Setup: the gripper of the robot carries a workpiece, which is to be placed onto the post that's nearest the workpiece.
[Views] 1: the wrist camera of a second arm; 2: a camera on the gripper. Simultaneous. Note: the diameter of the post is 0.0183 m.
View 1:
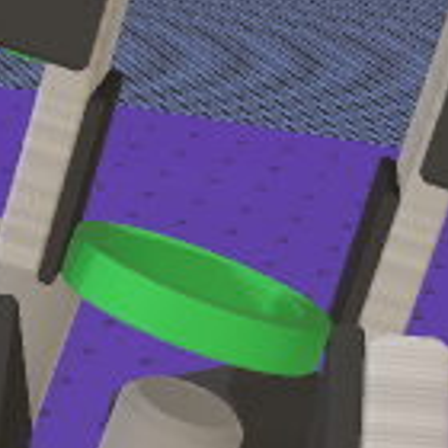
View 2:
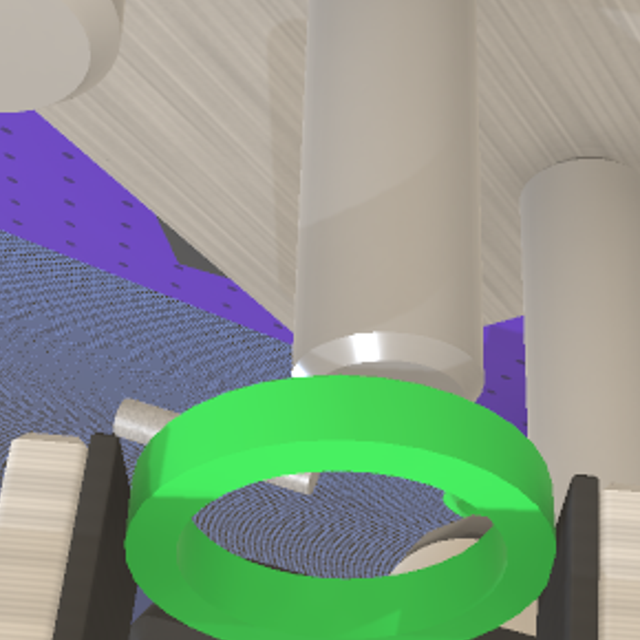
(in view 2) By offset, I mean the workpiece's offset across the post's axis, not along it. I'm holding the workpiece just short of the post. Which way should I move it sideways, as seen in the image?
Right.
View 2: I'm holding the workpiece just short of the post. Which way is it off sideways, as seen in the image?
Left.
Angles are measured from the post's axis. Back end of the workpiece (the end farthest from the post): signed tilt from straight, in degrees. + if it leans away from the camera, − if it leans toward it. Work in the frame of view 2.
-7°
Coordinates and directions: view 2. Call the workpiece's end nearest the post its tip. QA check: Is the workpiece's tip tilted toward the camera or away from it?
The tip is tilted 7° away from the camera.
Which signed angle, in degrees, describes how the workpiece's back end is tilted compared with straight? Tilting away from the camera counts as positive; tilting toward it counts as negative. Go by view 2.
-7°
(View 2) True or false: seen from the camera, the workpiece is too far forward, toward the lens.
True
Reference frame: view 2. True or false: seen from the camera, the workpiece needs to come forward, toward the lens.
False
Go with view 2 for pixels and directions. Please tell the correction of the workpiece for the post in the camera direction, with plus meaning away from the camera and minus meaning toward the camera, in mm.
+1.4 mm
